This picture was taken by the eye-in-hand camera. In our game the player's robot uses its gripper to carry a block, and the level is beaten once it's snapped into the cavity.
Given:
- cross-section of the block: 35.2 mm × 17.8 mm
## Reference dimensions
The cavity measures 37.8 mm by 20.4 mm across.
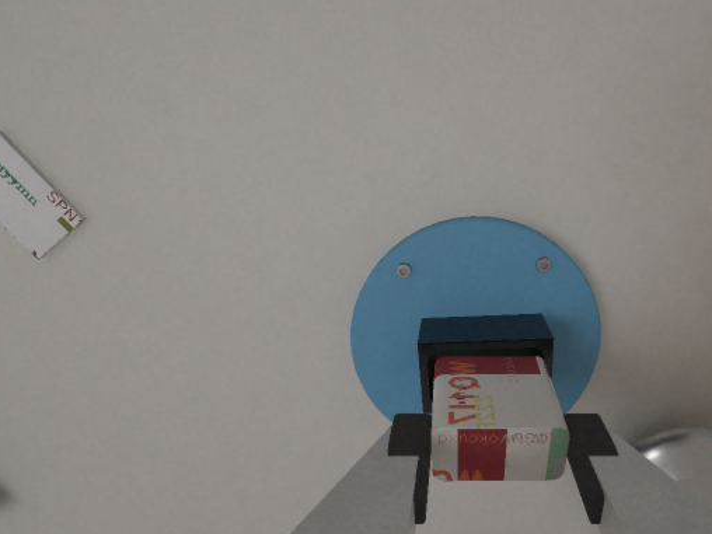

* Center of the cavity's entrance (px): (486, 377)
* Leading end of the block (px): (489, 380)
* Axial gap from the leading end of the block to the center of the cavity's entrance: 2 mm
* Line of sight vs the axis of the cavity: 27°
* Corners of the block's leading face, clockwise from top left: (434, 356), (546, 356), (541, 403), (435, 403)
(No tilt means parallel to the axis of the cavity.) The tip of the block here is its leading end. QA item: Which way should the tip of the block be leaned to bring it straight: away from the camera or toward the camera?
The tip should be leaned 4° away from the camera.
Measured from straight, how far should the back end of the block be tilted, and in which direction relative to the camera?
4°, toward the camera
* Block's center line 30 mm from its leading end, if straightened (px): (496, 431)
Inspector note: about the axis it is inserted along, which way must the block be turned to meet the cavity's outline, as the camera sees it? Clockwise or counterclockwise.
counterclockwise
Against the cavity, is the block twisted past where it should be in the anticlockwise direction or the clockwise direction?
clockwise
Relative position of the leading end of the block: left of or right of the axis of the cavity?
Right
